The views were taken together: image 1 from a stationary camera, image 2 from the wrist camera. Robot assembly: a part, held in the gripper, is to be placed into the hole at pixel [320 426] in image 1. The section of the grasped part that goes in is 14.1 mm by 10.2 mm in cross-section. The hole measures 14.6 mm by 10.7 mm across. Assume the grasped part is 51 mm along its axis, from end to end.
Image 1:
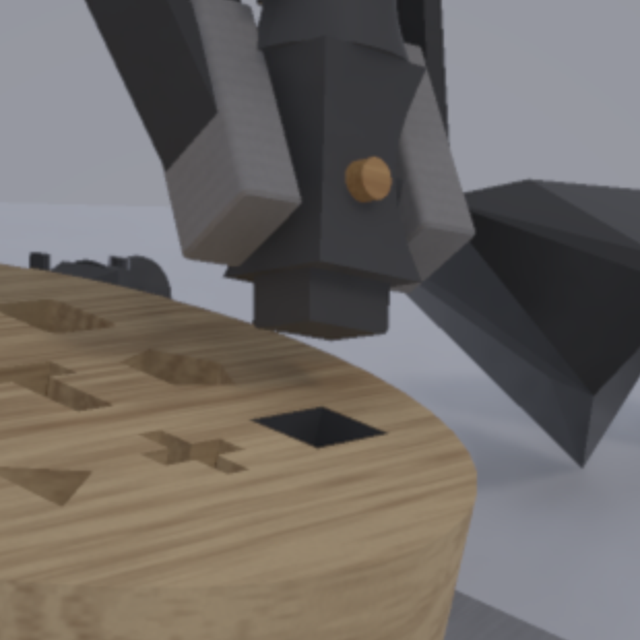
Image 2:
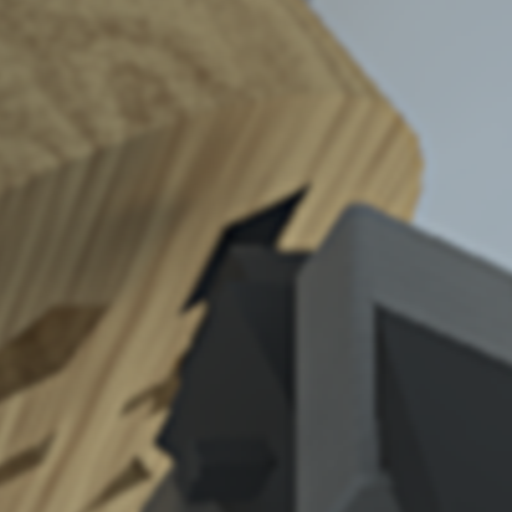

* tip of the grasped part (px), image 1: (320, 331)
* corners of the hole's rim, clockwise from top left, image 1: (248, 419), (322, 406), (390, 433), (317, 449)
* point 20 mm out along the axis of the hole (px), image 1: (351, 266)
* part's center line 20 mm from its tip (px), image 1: (324, 173)
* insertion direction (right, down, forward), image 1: [-0.18, 0.92, 0.34]
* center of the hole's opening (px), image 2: (244, 250)
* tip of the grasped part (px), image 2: (256, 307)
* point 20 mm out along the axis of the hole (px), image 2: (381, 422)
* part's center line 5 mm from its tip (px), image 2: (278, 351)
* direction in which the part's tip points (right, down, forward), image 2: [-0.36, -0.74, 0.57]
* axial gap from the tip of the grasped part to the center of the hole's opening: 8 mm
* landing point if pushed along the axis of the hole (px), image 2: (195, 230)
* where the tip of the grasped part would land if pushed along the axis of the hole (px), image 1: (308, 395)

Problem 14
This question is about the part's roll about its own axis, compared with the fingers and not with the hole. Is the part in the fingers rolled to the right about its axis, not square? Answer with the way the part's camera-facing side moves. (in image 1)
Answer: yes

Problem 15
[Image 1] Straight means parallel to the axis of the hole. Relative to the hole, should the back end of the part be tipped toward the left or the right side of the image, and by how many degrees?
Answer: Toward the right side, 10 degrees

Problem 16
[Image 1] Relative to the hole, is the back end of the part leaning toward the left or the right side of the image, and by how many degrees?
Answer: Toward the left side, 10 degrees

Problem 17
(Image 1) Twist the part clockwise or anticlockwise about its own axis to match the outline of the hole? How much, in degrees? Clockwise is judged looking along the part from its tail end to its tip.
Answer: 10° anticlockwise

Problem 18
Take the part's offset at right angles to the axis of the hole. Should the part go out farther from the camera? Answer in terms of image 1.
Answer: No

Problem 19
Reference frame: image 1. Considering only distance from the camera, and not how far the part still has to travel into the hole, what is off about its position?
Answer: It is too far from the camera

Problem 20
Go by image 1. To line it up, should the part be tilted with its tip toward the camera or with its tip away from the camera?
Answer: Tilt it 23° with its tip away from the camera.

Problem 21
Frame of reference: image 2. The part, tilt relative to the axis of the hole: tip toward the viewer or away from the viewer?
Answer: away

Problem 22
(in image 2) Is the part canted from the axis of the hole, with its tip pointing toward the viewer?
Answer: no
